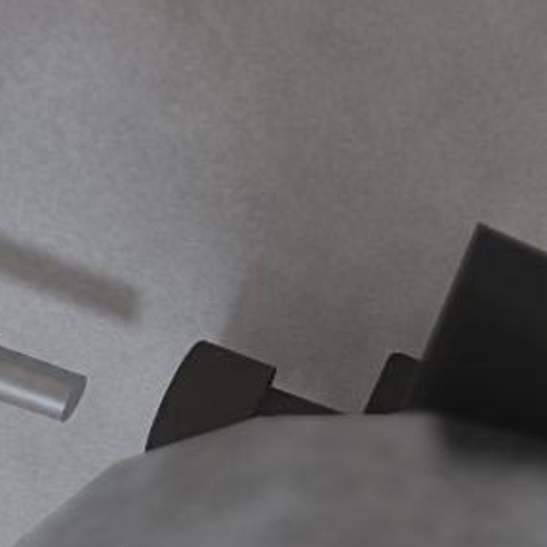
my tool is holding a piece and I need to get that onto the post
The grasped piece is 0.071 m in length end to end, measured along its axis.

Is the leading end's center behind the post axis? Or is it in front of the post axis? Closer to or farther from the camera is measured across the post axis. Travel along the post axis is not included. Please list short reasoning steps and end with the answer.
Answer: Leading end at (174, 400), post at (74, 399)
Gap along the axis ≈ 10.0 mm
Pushed straight on, it lands at (82, 367)
Its miss has a component of 6.9 px toward the viewer
Scale that way ≈ 2.08 px/mm
Offset = 6.9 / 2.08 = 3.3 mm
Answer: In front

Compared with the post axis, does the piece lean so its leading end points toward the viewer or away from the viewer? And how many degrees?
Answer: Away, 2 degrees

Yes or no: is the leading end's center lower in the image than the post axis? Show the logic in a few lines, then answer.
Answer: Leading end at (174, 400), post at (74, 399)
Gap along the axis ≈ 10.0 mm
Pushed straight on, it lands at (82, 367)
Its miss has a component of 33.1 px toward the top of the picture
Scale that way ≈ 8.87 px/mm
Offset = 33.1 / 8.87 = 3.7 mm
Answer: No

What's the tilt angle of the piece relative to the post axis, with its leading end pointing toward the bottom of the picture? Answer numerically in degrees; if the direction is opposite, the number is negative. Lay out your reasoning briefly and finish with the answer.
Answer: Leading end at (174, 400)
10 mm back along its center line: (259, 430)
If it were straight, that would be at (259, 431)
The difference has a component of 0.8 px toward the top of the picture
At about 8.31 px/mm, that's 0.8 / 8.31 = 0.1 mm
Its rear end leans asin(0.1 / 10) = 1° that way, so its leading end points toward the bottom of the picture
Answer: 1

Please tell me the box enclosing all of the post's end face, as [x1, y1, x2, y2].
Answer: [61, 376, 86, 422]

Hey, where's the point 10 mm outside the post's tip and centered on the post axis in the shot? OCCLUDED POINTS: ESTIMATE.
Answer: (163, 430)

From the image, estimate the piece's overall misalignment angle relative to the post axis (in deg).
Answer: 2 degrees
